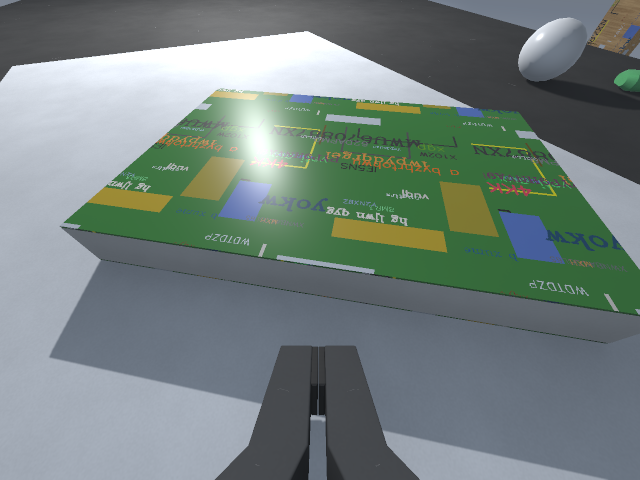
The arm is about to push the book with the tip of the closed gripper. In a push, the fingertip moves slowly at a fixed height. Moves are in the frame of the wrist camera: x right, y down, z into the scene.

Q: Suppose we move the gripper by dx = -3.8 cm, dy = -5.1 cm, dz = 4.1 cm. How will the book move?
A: It slides, and turns clockwise by about 20° (seen from above).

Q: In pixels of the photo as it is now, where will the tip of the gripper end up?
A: (240, 214)
